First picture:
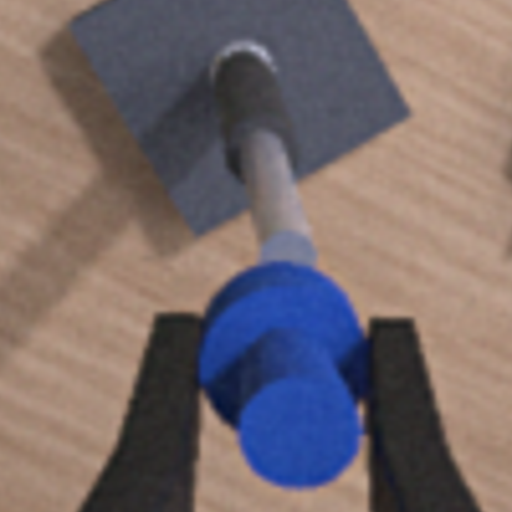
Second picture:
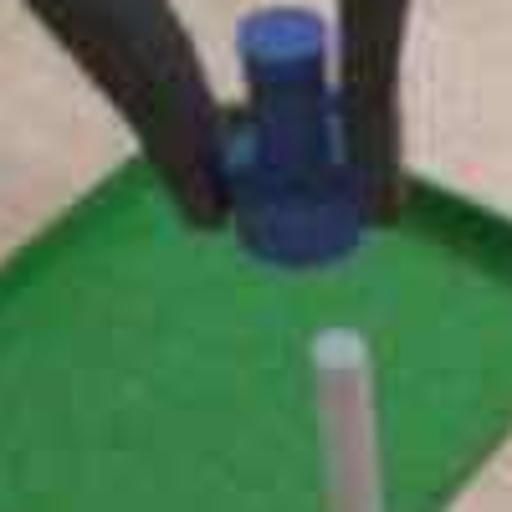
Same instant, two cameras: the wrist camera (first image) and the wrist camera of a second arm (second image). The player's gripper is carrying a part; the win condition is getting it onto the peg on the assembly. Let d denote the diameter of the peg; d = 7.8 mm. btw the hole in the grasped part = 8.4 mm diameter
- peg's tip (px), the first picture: x=288, y=258
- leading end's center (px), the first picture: x=279, y=338
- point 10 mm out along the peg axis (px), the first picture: x=293, y=280
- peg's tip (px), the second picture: x=338, y=349
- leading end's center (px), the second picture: x=302, y=225
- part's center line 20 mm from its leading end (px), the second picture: x=291, y=110
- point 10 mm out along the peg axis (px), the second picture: x=334, y=304
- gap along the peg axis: 27.4 mm
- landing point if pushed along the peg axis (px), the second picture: x=317, y=357
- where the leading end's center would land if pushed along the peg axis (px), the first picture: x=265, y=270
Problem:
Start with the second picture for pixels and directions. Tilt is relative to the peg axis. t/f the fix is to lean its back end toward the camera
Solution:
true
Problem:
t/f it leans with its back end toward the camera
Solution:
false
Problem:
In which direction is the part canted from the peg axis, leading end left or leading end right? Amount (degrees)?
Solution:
0 deg
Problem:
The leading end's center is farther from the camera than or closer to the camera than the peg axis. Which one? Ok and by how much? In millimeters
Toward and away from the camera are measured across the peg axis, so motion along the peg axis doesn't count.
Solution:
1.1 mm closer
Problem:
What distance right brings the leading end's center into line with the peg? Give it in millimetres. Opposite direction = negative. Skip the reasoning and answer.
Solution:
3.3
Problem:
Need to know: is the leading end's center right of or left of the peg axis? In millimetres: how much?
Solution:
3.3 mm left
